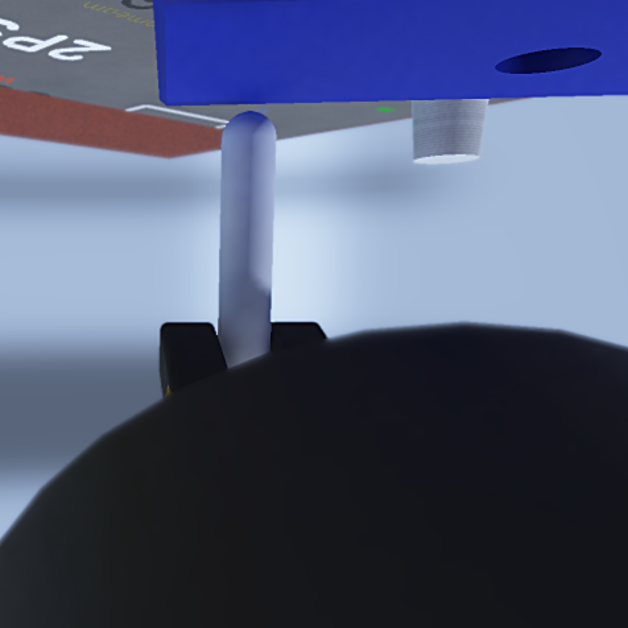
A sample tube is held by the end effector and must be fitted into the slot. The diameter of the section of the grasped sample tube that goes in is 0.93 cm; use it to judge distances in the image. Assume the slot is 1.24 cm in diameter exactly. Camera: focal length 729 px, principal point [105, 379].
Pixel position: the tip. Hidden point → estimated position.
[249, 112]
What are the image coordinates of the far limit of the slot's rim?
[537, 73]
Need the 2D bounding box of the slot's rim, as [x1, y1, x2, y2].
[495, 47, 601, 73]
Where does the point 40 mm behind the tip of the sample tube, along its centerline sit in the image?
[243, 346]
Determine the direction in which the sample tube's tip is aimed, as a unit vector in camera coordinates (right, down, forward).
[0.00, -0.99, -0.14]
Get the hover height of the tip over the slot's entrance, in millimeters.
1 mm
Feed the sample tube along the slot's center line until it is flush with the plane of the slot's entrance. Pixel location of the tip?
[249, 105]
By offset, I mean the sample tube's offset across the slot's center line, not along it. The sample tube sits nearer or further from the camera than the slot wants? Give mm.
Further, 12 mm.
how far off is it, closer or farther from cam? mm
farther, 12 mm
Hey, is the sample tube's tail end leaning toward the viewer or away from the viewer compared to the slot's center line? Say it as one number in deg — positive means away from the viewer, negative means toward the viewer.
0.0
